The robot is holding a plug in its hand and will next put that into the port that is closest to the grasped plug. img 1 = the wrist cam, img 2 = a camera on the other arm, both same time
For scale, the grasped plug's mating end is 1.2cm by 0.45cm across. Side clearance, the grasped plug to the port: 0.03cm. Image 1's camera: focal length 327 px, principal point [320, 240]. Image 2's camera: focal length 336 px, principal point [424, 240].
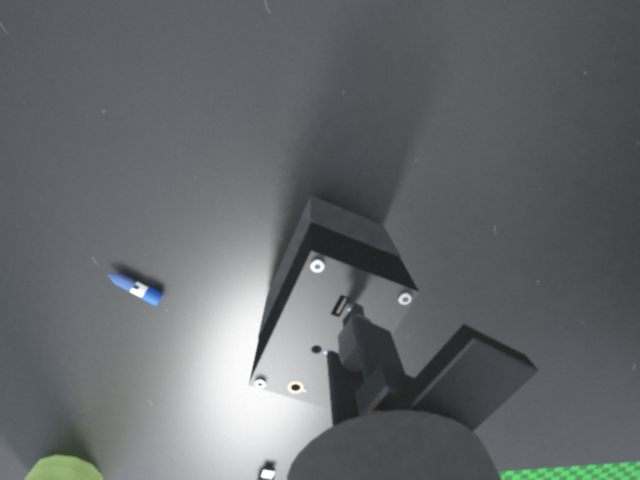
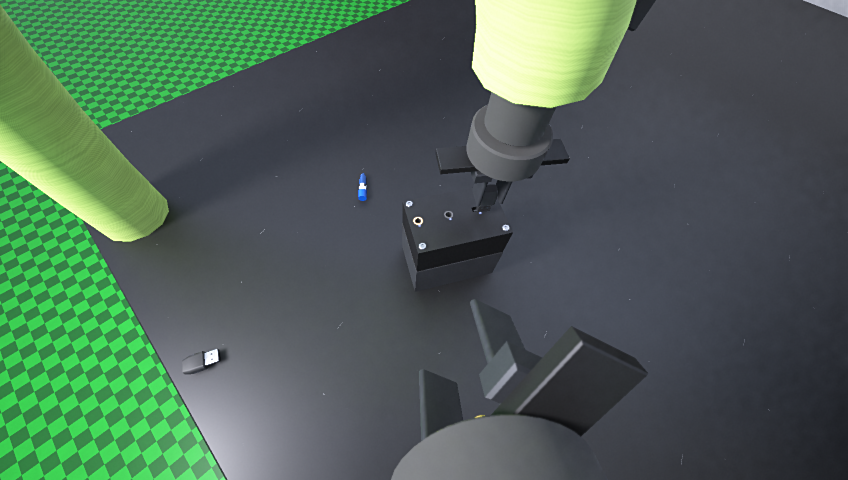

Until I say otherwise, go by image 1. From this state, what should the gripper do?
Swing the plug's tail end 2° to the right, pivoting on its tip. Roll it 6° anticlockwise, as seen from its tail end. Shift the plug 5.5 mm to the left and 1.7 mm nearer to the camera. Then guide it straight in.
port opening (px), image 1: [340, 306]
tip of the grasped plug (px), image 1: [352, 313]
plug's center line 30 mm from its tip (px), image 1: [358, 358]
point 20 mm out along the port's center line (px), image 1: [343, 332]
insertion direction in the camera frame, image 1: [-0.03, -0.40, 0.92]
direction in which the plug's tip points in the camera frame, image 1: [0.01, -0.39, 0.92]
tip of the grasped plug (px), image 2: [482, 209]
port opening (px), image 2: [478, 208]
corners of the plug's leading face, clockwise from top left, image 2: [476, 208], [488, 207], [489, 211], [477, 212]
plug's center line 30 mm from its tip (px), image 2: [489, 188]
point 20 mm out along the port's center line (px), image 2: [482, 195]
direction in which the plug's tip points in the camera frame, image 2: [-0.03, 0.53, 0.85]
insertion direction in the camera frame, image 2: [-0.05, 0.50, 0.86]
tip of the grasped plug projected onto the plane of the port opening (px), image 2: [481, 212]
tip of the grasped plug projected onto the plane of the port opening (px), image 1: [351, 307]
